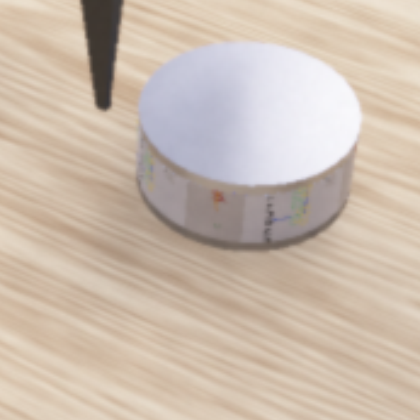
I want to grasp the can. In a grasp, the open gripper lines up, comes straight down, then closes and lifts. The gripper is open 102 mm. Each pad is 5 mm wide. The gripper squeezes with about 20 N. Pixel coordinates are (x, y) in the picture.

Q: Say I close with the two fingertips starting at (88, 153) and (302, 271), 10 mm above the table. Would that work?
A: No
